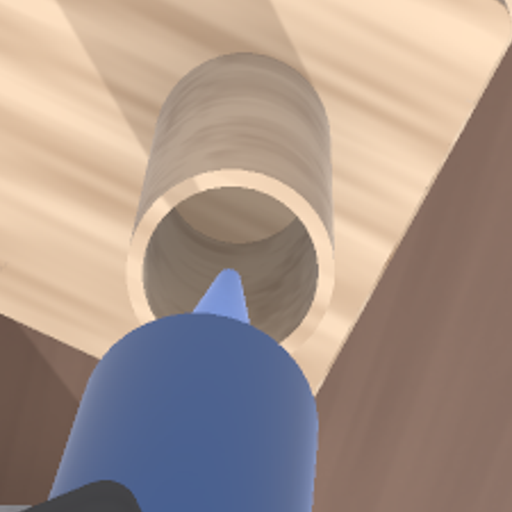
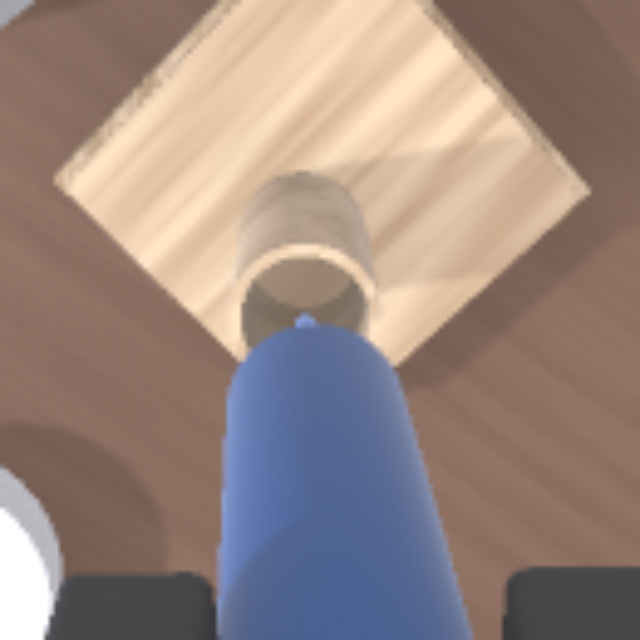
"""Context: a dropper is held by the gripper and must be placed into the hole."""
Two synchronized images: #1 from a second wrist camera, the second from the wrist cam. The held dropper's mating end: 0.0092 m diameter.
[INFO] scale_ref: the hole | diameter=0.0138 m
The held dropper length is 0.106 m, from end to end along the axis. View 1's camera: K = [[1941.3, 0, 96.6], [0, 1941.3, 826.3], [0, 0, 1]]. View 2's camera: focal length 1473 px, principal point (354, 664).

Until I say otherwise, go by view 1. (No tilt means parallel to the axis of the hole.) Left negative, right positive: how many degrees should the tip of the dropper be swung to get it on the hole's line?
-2°
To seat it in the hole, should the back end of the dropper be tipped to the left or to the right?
right
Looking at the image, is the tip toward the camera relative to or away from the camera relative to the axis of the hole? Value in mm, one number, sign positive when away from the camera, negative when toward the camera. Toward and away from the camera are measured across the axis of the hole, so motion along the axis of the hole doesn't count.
0
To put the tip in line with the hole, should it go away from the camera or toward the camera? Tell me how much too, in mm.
0 mm
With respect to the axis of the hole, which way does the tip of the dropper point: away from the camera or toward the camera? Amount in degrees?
0 deg
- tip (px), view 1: (228, 280)
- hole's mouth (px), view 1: (229, 274)
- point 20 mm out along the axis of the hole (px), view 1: (220, 375)
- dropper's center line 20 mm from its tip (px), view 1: (208, 379)
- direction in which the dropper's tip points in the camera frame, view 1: [0.13, -0.57, 0.81]
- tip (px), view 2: (305, 323)
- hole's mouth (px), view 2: (305, 320)
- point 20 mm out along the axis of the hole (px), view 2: (307, 384)
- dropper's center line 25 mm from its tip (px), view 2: (314, 398)
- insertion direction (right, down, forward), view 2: [-0.04, -0.51, 0.86]
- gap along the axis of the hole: 1 mm
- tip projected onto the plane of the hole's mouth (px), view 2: (305, 319)
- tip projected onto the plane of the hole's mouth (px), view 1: (229, 274)
